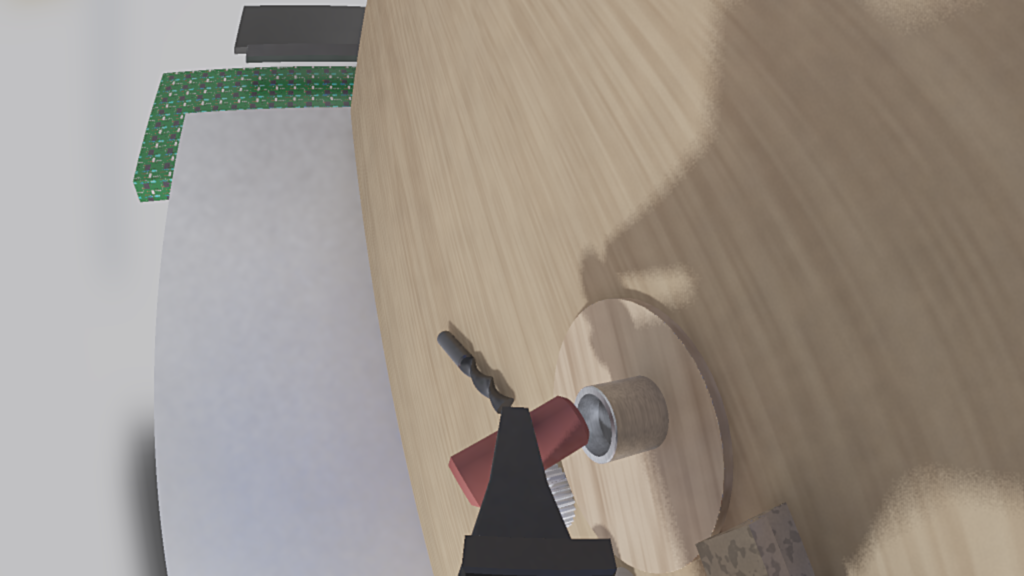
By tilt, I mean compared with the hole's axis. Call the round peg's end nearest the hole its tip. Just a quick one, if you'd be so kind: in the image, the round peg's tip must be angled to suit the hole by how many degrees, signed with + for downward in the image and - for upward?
+19°
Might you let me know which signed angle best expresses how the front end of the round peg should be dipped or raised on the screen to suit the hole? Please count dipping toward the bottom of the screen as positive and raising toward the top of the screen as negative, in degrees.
+19°
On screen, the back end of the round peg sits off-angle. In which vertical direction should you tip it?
Up
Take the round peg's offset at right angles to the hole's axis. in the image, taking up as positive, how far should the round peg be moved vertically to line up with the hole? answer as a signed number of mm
-3.9 mm
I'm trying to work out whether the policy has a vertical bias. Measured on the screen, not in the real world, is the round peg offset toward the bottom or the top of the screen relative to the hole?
Top
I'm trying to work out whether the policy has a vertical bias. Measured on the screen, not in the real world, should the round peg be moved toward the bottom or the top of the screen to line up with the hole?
Bottom
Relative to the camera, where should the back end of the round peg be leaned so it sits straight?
Toward the camera
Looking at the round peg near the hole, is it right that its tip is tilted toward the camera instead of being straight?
Yes
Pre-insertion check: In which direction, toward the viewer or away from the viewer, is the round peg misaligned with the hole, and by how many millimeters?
Toward the viewer, 1.6 mm
